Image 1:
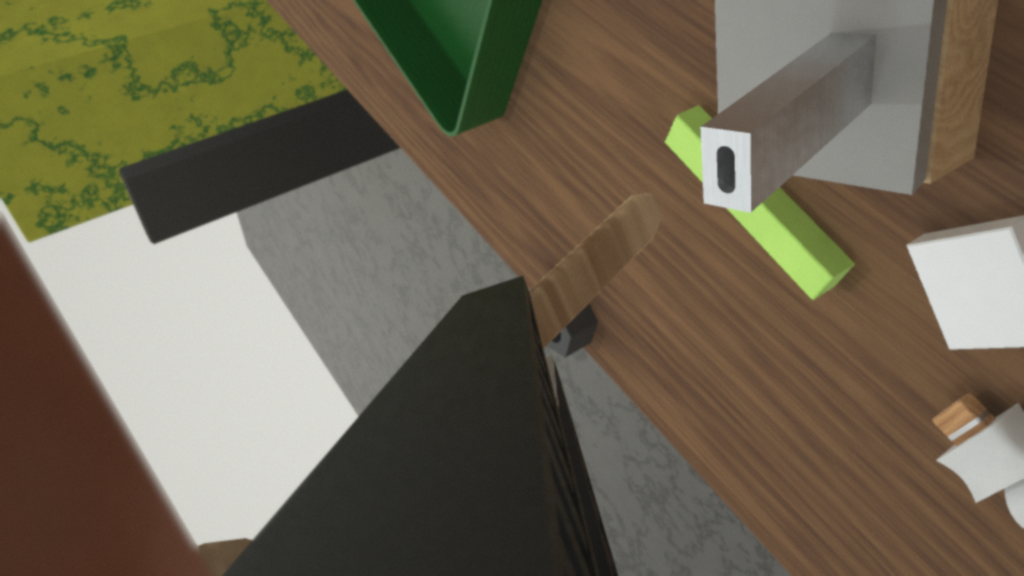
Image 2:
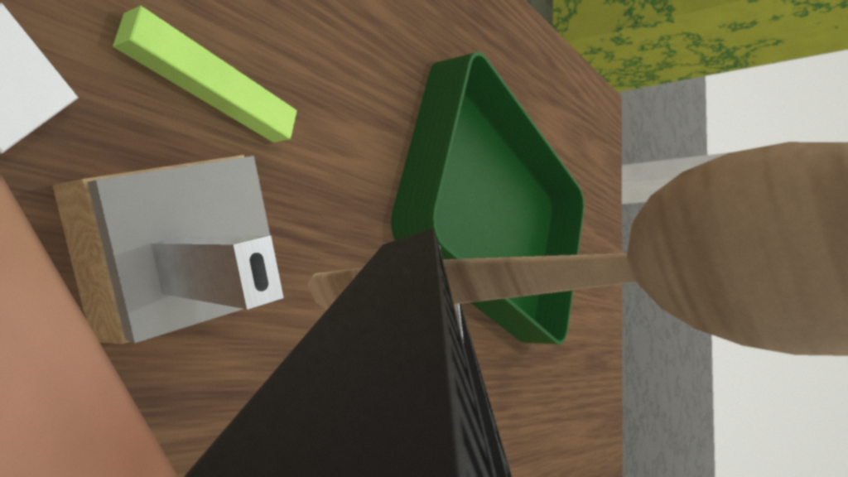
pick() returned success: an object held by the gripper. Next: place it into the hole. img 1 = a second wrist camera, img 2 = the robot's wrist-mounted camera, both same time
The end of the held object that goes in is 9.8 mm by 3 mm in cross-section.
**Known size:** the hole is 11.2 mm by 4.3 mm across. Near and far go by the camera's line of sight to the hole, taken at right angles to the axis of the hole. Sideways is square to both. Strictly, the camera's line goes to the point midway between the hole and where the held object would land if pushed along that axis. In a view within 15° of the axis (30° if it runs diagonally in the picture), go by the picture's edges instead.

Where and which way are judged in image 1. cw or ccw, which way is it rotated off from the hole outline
ccw
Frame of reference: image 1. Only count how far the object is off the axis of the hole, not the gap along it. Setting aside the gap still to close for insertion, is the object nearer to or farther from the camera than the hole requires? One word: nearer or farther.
nearer
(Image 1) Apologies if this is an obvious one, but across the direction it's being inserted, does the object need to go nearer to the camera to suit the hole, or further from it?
further
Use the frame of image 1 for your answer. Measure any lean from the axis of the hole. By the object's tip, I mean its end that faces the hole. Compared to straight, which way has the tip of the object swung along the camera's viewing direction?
Toward the camera
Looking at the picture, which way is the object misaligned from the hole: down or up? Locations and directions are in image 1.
Up
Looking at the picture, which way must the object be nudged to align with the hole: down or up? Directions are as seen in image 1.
Down
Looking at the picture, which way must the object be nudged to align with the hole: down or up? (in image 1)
Down
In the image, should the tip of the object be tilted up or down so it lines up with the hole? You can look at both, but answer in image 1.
down
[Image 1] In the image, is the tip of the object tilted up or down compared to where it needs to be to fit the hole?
up
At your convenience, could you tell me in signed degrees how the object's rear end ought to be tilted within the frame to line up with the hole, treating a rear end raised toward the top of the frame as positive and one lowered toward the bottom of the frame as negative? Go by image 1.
+4°
